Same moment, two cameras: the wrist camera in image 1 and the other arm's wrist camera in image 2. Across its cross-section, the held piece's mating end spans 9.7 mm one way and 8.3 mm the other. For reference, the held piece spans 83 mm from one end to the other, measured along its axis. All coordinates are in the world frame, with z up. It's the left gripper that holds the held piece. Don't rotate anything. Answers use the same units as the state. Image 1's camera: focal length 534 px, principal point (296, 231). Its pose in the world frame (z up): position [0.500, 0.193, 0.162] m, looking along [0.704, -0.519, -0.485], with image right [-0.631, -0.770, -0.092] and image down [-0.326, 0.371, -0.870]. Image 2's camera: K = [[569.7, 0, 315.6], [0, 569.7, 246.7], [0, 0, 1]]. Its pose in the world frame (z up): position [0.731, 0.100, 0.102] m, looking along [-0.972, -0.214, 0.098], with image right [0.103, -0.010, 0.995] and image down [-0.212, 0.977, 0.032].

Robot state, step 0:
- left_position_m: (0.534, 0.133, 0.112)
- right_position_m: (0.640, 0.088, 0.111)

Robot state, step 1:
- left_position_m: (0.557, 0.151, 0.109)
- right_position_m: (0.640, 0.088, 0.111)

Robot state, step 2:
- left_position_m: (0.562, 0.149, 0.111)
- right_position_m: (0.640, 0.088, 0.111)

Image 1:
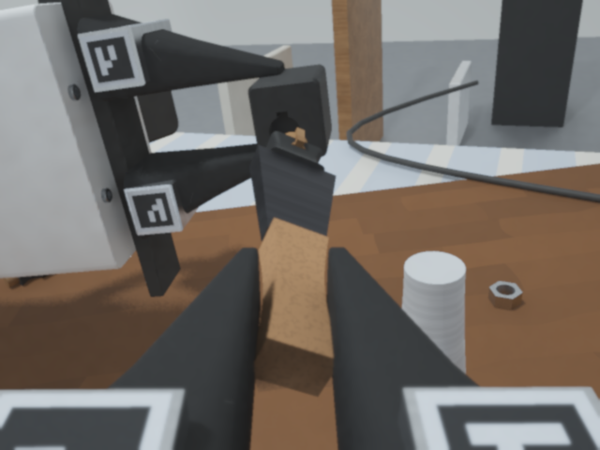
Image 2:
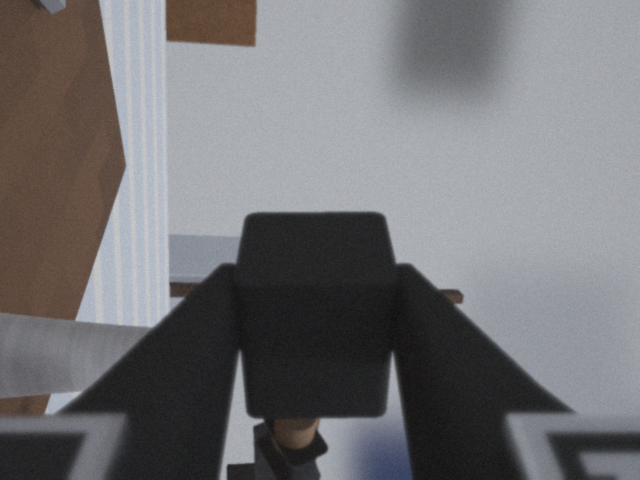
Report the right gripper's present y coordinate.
0.088 m
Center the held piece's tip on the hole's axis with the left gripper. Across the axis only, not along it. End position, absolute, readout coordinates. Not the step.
(0.565, 0.152, 0.112)
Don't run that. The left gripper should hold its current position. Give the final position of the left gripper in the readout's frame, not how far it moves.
(0.562, 0.149, 0.111)
